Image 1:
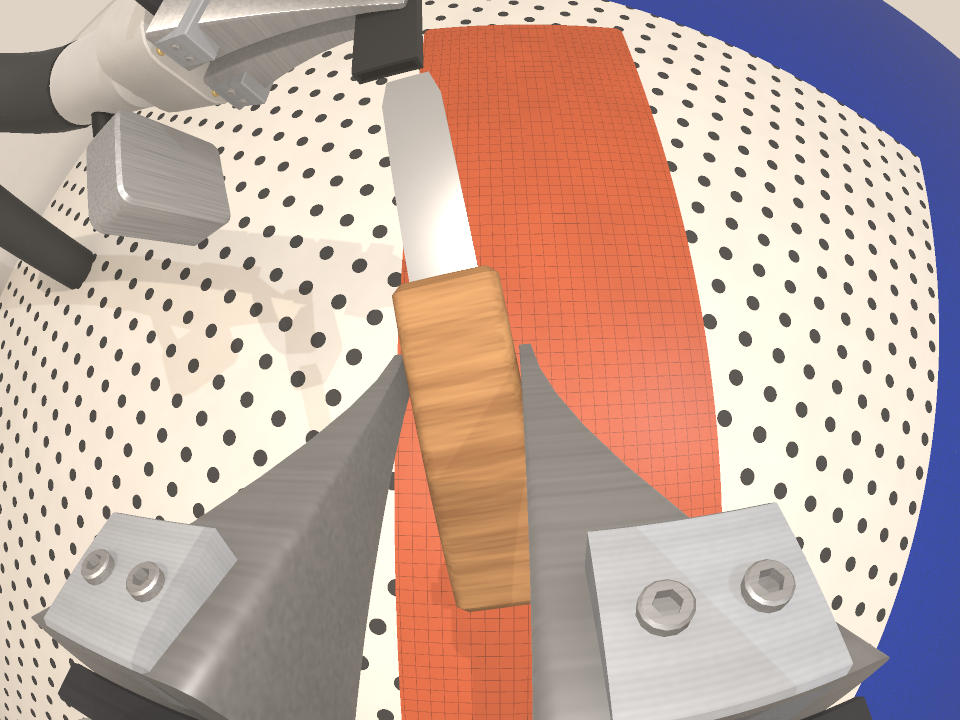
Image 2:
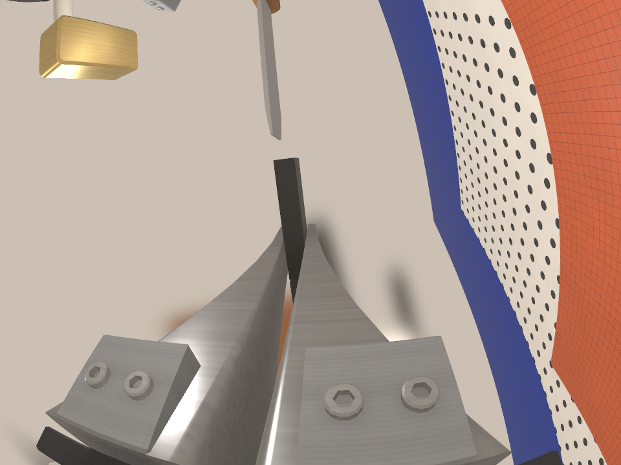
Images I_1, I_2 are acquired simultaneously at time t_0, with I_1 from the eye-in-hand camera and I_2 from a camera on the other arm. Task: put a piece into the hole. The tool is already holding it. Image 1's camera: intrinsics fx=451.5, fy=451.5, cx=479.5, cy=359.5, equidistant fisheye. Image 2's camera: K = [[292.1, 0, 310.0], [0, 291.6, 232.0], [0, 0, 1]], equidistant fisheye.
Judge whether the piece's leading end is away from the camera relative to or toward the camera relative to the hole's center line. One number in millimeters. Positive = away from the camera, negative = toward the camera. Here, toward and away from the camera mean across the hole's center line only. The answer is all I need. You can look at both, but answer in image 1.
-5.8
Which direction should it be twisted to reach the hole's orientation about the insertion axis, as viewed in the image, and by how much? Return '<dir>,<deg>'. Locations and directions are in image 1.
counterclockwise,5.6
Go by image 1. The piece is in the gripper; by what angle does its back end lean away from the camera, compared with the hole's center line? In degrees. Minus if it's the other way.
-2.7
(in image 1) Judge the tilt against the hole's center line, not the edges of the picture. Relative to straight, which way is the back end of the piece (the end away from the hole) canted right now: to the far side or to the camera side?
Camera side
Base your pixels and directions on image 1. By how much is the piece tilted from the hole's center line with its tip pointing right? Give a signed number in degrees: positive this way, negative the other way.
-6.4
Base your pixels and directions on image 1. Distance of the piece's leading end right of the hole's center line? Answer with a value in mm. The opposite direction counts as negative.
5.5
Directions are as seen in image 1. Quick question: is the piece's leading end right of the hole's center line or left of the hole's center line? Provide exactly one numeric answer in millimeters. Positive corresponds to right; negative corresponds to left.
5.5
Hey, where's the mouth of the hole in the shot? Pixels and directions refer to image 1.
[387, 70]
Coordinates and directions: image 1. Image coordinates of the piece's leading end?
[407, 77]
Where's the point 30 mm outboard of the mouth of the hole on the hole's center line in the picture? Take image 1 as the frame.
[387, 160]
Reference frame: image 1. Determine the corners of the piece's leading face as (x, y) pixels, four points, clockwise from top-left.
[386, 82], [428, 71], [429, 73], [387, 84]
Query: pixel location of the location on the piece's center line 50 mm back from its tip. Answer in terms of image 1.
[438, 250]
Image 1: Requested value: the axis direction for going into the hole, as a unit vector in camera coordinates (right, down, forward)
[-0.08, -1.00, 0.04]
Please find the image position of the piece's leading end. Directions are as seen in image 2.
[276, 137]
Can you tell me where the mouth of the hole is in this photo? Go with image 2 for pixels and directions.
[287, 158]
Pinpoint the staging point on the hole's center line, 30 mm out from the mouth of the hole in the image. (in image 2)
[276, 65]
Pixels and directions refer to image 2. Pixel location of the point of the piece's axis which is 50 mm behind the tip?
[264, 13]
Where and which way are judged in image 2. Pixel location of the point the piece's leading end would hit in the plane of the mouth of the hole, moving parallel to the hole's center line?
[278, 160]
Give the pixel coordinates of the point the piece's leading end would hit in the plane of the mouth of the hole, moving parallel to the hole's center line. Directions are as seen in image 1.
[407, 56]
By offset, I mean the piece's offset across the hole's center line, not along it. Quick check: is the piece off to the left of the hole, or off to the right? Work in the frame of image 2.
It's off to the left.
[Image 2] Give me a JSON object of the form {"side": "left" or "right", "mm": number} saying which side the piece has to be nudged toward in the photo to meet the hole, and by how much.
{"side": "right", "mm": 2.7}
